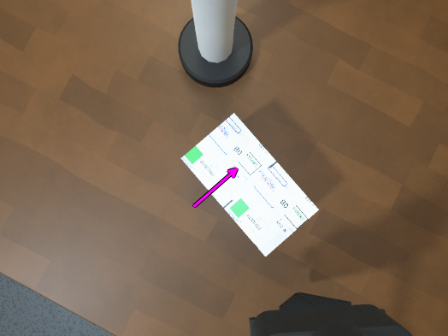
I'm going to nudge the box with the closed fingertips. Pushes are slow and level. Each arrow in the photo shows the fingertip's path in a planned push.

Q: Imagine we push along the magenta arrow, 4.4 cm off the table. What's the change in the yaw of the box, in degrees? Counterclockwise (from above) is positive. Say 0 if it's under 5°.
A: -36
